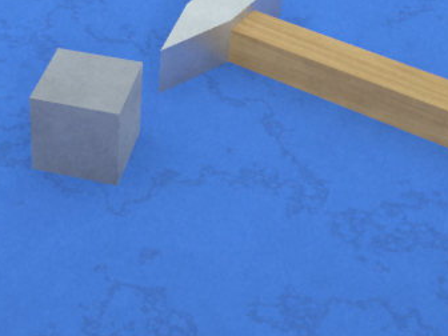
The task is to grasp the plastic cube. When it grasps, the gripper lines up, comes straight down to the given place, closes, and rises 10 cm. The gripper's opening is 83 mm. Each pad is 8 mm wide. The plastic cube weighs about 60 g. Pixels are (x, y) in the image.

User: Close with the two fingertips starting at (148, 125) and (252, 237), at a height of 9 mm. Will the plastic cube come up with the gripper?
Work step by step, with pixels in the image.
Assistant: Way in: a finger hits the plastic cube at (140, 68).
Answer: No.
